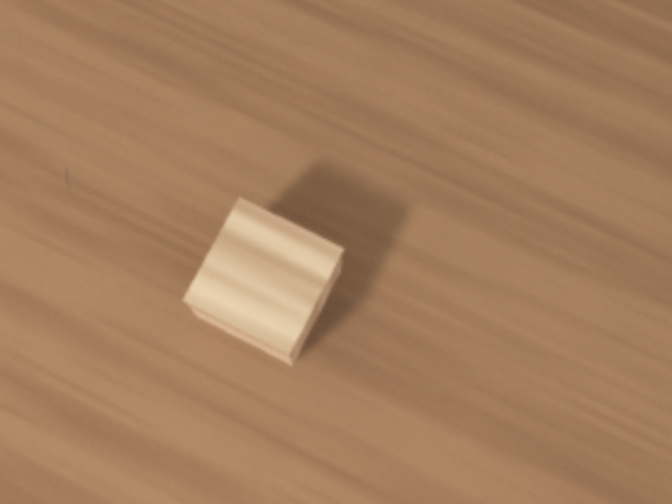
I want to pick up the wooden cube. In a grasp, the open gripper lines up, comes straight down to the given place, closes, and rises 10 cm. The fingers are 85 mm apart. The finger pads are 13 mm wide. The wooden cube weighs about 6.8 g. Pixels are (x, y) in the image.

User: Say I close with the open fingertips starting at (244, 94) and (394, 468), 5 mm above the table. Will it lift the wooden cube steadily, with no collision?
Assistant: No
